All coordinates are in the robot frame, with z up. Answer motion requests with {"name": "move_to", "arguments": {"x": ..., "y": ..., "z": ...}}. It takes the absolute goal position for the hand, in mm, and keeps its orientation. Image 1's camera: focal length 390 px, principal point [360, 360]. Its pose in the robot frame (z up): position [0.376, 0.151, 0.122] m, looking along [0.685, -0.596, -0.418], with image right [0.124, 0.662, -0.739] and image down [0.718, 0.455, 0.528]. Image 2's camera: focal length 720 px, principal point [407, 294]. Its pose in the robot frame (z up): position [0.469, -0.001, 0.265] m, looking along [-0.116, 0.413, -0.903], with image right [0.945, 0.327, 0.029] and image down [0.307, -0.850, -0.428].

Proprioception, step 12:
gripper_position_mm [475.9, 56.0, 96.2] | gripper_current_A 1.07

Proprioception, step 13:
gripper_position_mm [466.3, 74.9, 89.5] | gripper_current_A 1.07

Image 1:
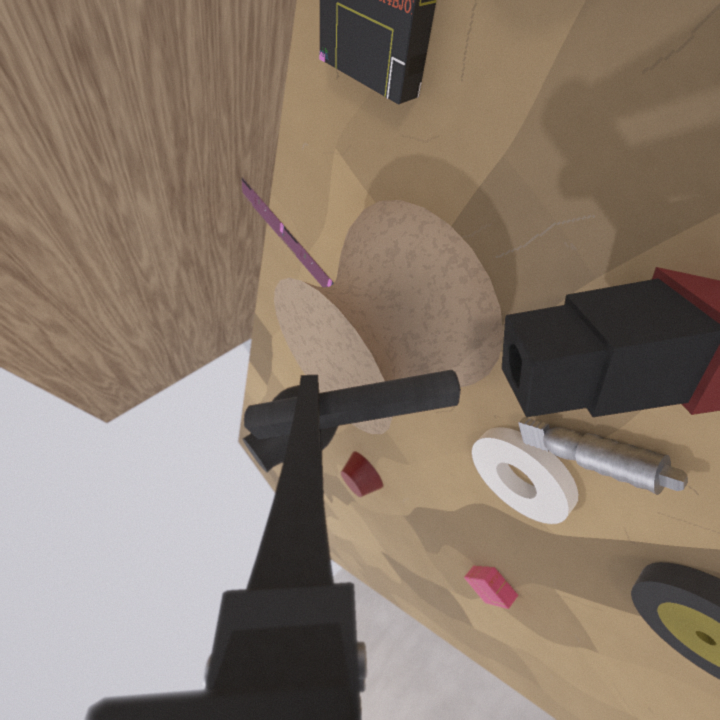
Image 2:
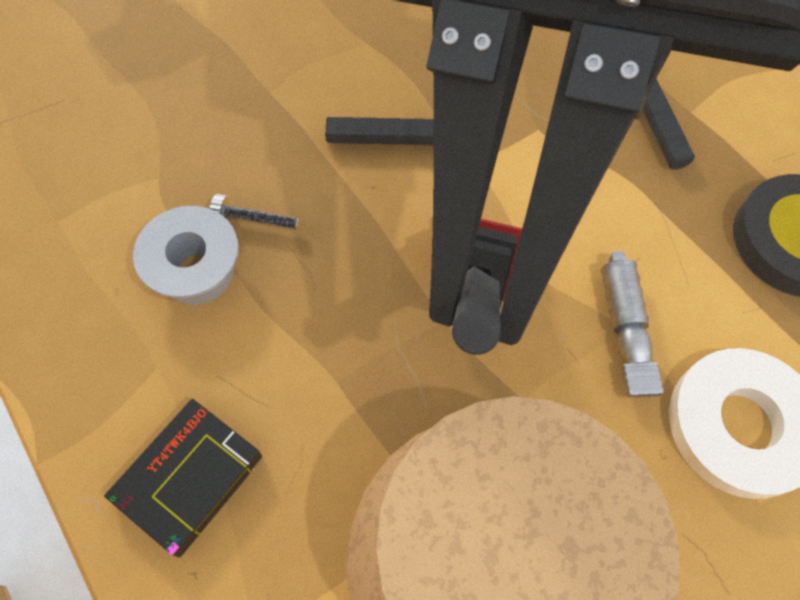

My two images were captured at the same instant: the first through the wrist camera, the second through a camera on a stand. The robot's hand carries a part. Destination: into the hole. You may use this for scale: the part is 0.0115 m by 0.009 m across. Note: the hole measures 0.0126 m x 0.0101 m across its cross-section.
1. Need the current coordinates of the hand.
[466.3, 74.9, 89.5]
